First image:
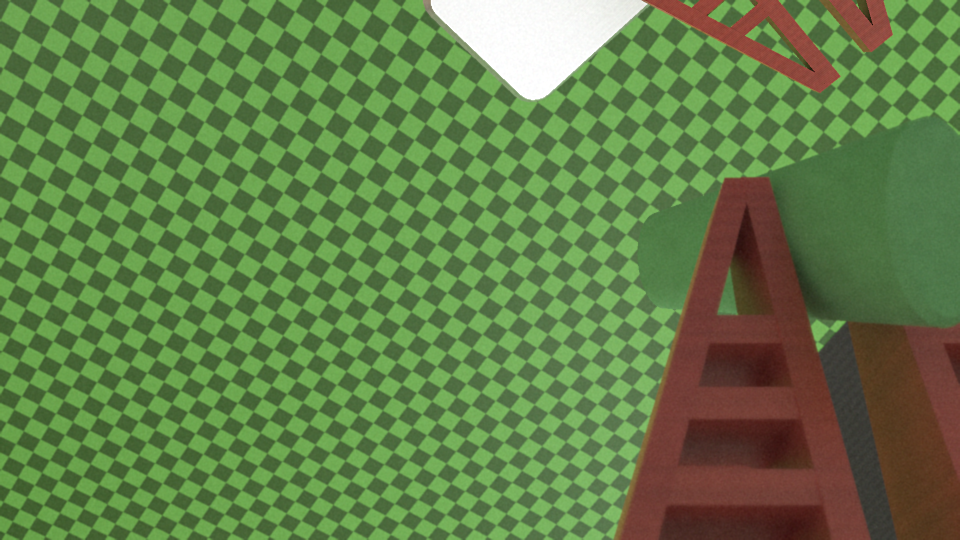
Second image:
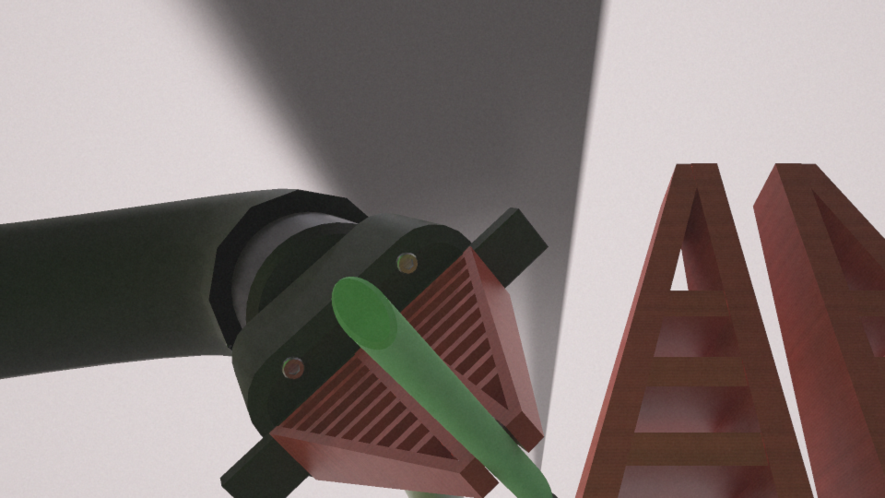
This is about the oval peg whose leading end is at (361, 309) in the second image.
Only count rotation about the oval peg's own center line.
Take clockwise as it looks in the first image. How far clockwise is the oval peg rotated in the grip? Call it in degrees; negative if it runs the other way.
-5
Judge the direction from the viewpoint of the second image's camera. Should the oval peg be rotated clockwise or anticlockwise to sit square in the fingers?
anticlockwise
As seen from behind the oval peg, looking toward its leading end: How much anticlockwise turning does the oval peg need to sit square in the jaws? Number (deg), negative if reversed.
-5
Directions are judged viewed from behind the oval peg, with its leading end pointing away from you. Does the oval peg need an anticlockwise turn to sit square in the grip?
no
